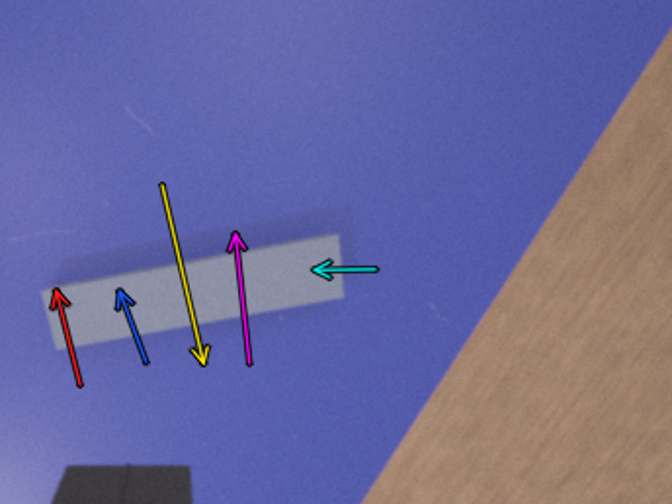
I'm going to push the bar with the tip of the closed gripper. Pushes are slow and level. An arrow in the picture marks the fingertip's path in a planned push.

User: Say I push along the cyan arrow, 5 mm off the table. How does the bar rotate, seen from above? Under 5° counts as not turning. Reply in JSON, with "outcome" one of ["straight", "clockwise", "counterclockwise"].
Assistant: {"outcome": "straight"}
